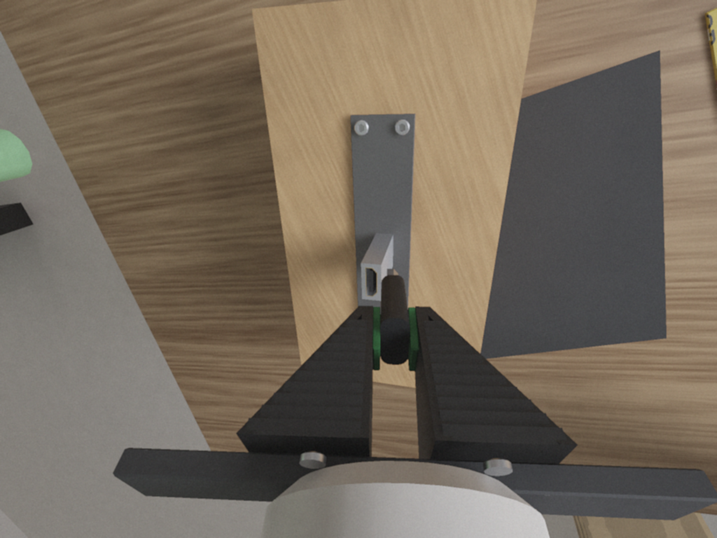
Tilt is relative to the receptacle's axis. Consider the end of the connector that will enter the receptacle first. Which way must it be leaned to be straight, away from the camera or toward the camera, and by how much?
Toward the camera, 7.7°
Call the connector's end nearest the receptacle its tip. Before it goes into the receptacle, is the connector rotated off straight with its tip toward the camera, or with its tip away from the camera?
It's rotated with its tip away from the camera.
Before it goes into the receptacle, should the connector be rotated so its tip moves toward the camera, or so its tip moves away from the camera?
It should be rotated so its tip moves toward the camera.
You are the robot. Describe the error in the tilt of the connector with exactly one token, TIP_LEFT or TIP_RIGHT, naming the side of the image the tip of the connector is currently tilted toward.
TIP_LEFT
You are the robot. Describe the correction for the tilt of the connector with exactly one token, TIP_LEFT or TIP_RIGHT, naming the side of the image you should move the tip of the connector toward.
TIP_RIGHT
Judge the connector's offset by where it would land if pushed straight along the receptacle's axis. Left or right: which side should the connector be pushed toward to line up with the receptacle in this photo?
left
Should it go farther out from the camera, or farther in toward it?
Farther out from the camera, 10 mm.
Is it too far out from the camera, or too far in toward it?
Too far in toward the camera, 10 mm.
